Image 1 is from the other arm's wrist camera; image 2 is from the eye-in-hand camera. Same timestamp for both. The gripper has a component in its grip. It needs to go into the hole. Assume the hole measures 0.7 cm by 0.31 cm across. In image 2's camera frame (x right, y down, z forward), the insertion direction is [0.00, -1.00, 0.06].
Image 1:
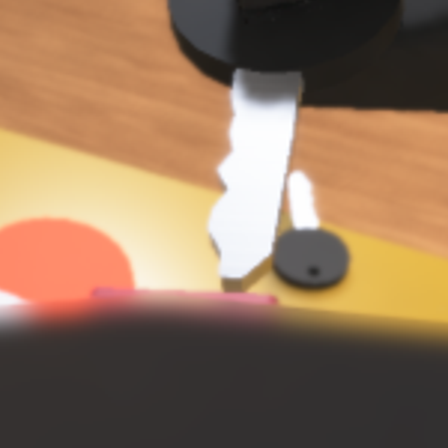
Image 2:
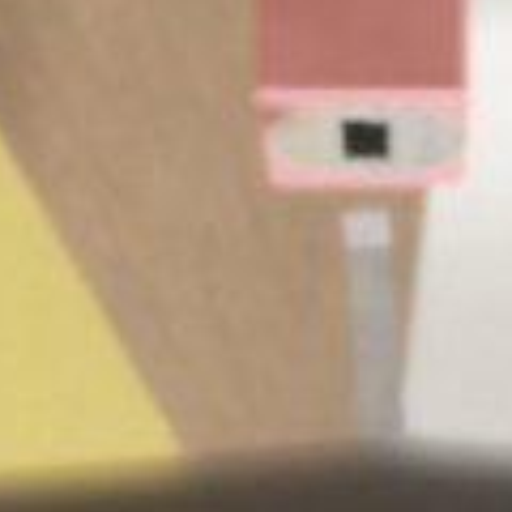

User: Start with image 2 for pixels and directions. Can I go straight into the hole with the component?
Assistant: Not yet. Swing the component's rear end 5 degrees left and 2 degrees away from the camera, pivoting on its tip. Shift the component 3.2 mm away from the camera. Then guide it straight in.
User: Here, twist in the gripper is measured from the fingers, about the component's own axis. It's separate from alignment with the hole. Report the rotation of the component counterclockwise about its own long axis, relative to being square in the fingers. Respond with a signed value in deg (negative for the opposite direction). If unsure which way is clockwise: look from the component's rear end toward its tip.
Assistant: 0
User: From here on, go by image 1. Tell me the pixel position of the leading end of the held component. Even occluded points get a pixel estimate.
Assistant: (231, 285)
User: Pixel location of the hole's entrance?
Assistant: (189, 335)
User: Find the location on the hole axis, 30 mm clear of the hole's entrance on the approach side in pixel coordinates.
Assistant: (228, 97)
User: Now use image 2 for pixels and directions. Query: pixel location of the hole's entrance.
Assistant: (366, 140)
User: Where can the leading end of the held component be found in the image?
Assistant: (365, 217)
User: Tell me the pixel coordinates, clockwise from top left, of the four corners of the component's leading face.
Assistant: (343, 212), (387, 209), (387, 221), (344, 224)
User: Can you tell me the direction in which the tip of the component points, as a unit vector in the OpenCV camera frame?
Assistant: [-0.08, -0.99, 0.10]
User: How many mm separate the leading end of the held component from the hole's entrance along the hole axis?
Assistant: 5.9 mm
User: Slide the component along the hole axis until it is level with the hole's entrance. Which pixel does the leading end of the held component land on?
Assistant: (366, 121)
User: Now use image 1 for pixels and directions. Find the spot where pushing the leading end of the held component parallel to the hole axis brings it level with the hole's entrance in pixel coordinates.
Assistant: (224, 336)
